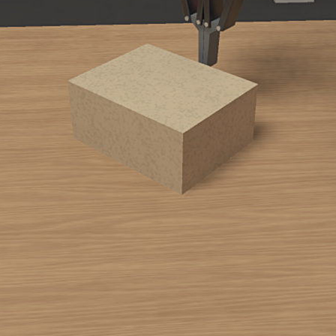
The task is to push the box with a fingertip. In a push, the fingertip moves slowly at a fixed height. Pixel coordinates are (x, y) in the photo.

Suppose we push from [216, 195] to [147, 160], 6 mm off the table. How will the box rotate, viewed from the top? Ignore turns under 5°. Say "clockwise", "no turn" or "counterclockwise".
clockwise
